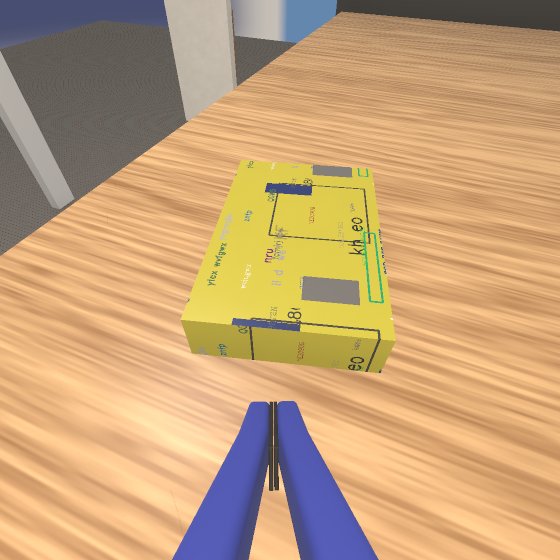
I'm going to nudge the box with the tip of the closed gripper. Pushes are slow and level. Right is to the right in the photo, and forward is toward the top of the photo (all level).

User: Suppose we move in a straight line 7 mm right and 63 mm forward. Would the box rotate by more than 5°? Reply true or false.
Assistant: false
